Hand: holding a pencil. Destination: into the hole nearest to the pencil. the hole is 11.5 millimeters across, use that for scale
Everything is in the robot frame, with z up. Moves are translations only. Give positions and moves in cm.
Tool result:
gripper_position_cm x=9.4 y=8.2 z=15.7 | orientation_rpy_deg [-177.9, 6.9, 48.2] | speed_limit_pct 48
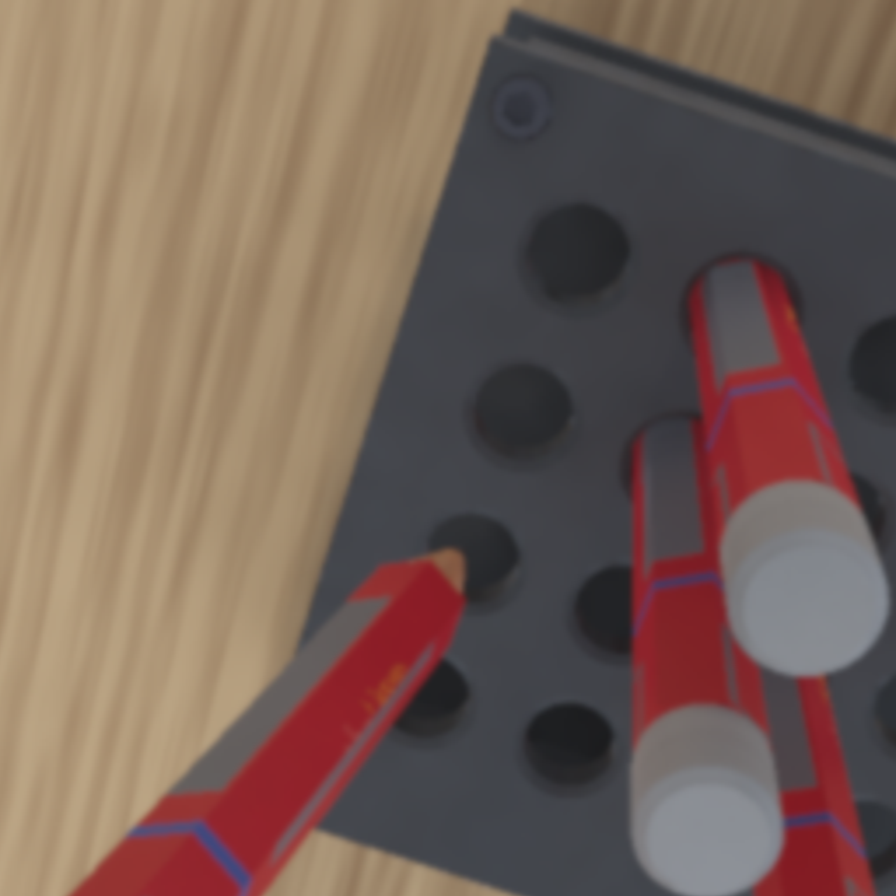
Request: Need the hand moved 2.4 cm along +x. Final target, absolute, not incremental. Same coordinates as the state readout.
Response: x=11.8 y=8.2 z=15.7
